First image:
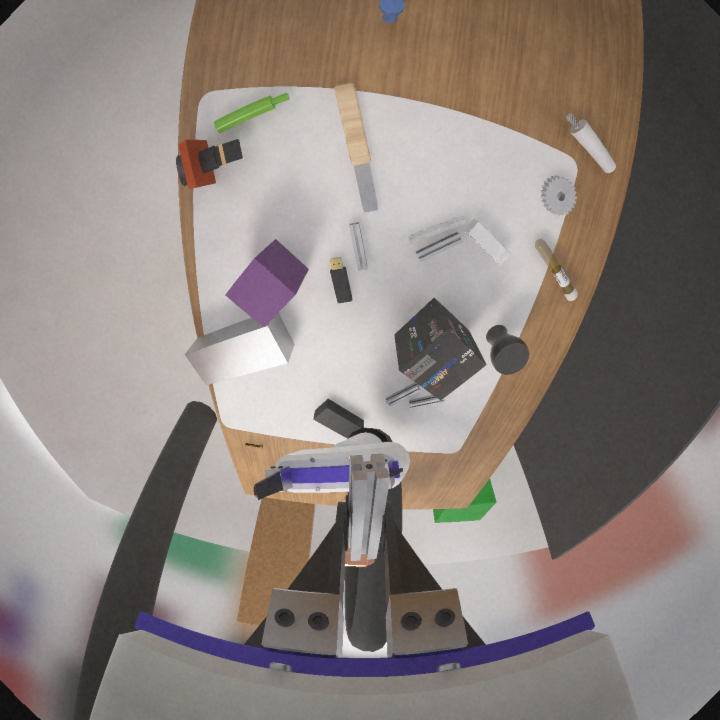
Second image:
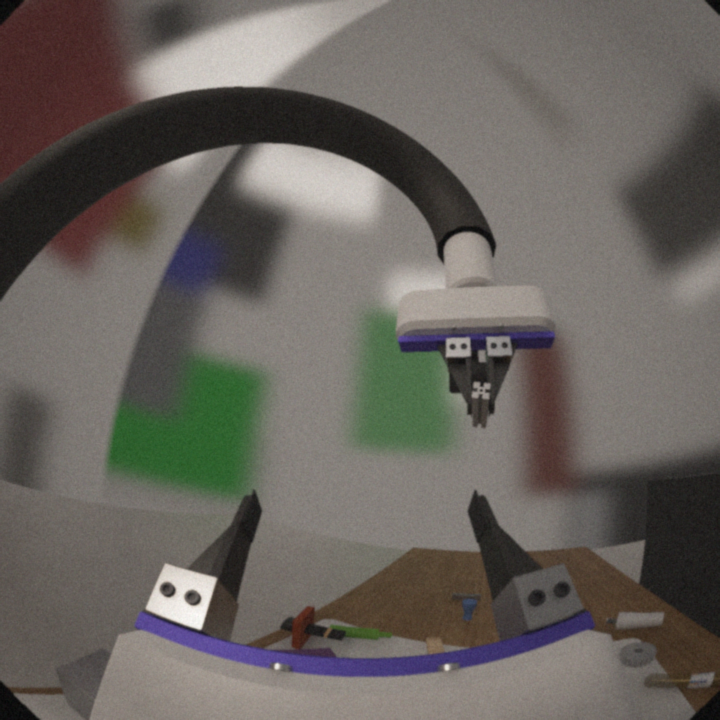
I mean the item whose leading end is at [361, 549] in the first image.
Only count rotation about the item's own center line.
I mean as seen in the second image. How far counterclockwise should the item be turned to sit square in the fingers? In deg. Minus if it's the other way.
9

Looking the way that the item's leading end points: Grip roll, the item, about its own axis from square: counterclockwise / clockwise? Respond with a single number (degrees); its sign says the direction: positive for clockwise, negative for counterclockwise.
-9

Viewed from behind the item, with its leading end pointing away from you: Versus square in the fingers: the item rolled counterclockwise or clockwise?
counterclockwise
